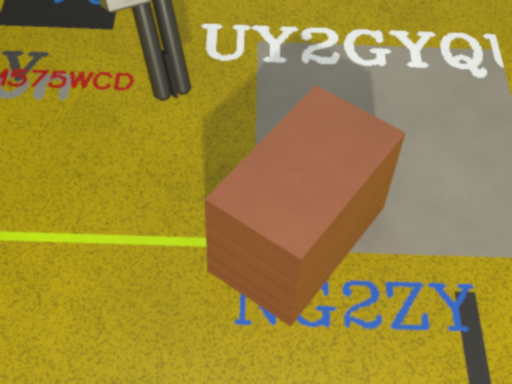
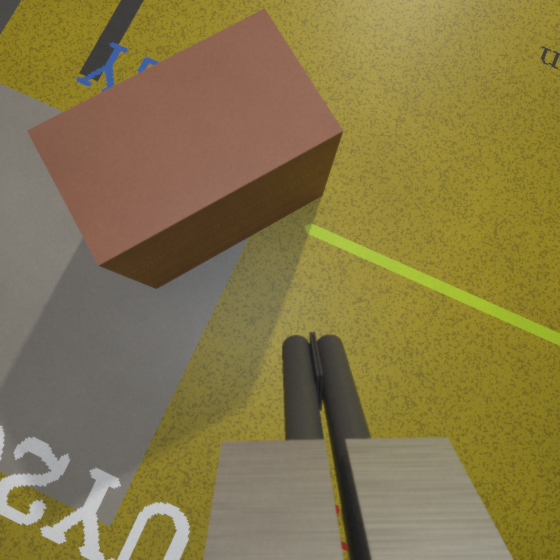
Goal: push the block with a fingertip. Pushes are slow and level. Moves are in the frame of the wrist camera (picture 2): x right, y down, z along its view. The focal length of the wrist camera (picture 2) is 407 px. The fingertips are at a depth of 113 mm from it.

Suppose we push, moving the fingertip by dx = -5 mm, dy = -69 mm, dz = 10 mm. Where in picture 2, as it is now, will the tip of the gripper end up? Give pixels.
(291, 112)

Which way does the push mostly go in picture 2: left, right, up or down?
up

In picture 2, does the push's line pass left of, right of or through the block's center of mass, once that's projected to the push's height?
Right of it

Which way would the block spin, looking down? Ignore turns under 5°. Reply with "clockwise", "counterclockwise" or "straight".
counterclockwise
